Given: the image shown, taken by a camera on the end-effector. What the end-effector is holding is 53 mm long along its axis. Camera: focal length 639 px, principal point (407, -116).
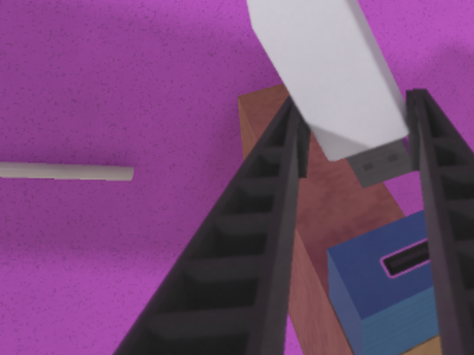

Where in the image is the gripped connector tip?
(388, 171)
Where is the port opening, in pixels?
(410, 257)
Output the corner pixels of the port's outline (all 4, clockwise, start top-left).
(381, 260), (428, 239), (439, 255), (391, 277)
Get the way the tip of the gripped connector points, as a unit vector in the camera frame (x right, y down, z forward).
[0.33, 0.85, 0.42]
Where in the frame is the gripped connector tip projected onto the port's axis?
(410, 149)
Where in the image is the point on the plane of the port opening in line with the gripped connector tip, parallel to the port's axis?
(390, 283)
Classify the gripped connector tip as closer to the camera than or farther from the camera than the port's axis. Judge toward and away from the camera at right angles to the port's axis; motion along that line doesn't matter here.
closer
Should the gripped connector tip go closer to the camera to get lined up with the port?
no
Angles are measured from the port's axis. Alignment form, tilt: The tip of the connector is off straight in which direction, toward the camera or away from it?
The tip is off straight by 10° away from the camera.
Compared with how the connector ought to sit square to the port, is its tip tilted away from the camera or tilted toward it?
Away from the camera
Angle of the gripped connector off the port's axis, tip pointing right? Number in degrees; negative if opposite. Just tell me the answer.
19
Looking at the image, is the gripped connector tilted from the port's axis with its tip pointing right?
yes
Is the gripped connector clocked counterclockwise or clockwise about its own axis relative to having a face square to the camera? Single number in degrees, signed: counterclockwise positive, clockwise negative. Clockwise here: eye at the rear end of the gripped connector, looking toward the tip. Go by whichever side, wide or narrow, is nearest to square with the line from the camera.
-17
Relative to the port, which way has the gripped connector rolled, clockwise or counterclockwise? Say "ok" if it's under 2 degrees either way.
clockwise
